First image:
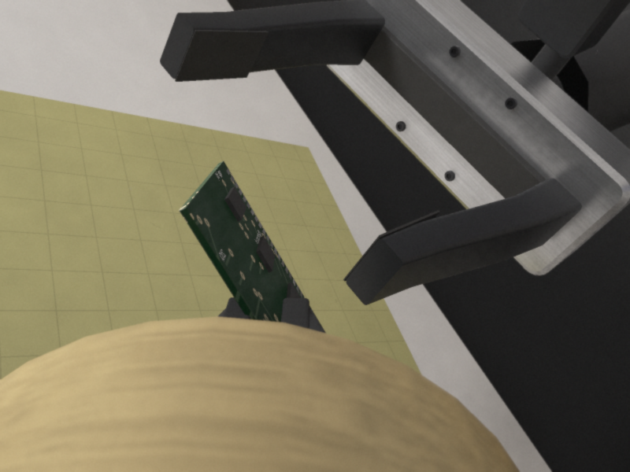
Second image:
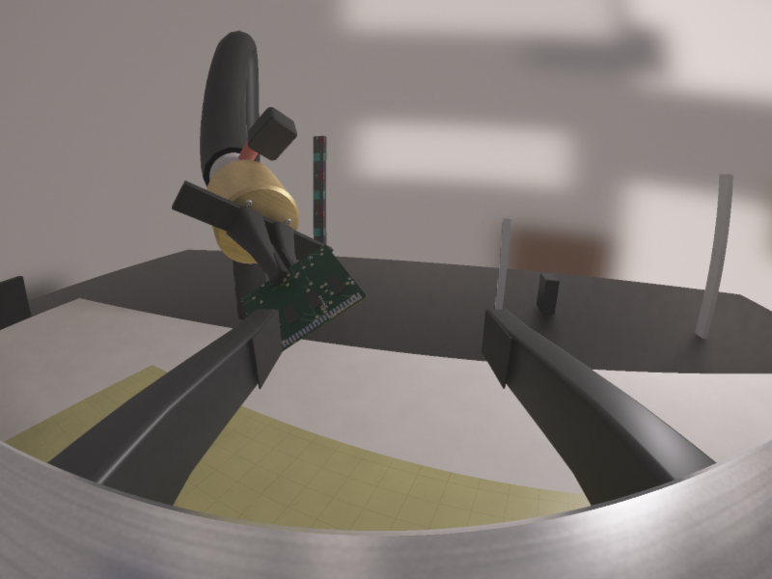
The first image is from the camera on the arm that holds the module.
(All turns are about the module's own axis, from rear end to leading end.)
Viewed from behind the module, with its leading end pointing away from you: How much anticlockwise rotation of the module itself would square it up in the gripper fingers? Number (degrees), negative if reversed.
-29.6
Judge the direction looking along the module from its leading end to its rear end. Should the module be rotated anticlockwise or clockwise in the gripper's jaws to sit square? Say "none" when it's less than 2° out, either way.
anticlockwise
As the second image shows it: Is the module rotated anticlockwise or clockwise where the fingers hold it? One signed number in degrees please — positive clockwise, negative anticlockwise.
29.6
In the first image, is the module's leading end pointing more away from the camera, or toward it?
away
